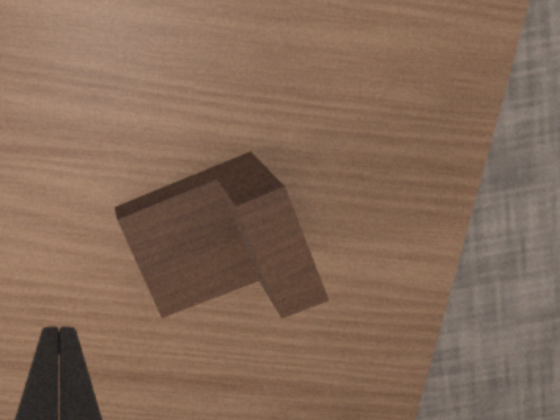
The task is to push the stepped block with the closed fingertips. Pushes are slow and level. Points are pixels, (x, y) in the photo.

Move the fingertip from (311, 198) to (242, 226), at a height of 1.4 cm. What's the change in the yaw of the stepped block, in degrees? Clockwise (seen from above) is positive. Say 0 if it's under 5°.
0

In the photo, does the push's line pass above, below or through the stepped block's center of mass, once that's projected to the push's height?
Through it
